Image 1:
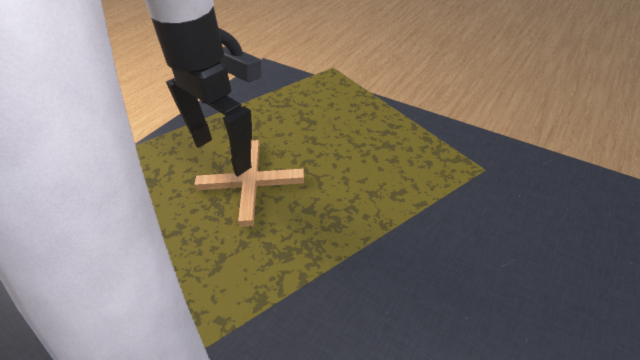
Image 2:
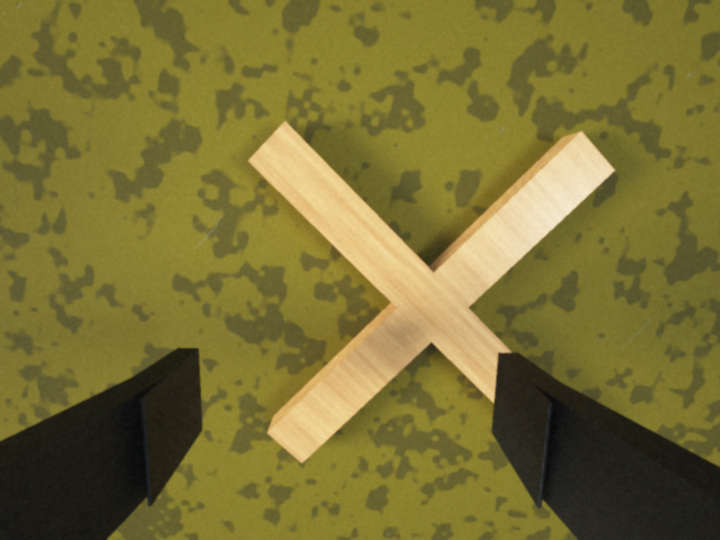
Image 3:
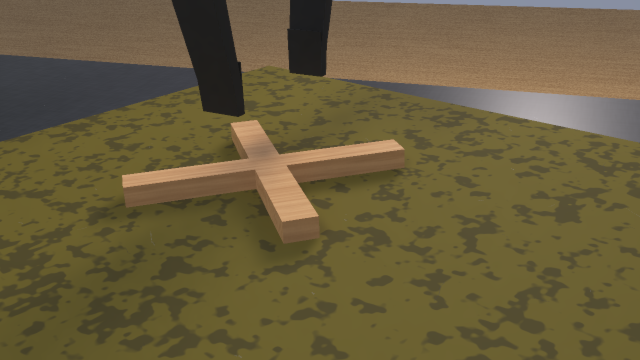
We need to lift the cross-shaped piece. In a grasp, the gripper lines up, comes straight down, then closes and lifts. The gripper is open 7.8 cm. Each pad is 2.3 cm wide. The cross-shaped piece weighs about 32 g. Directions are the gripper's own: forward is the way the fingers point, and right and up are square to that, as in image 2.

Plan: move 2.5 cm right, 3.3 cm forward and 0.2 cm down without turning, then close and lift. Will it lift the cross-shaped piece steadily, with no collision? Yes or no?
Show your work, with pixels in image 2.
Open fingertips: (309, 351) and (529, 354)
Their height above the table: 0.8 cm
Way in: a finger hits the cross-shaped piece at (532, 373).
Answer: No

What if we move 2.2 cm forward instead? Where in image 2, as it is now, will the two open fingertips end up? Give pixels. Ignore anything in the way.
(228, 357) and (469, 360)

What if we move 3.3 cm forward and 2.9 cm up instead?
(234, 263) and (466, 268)
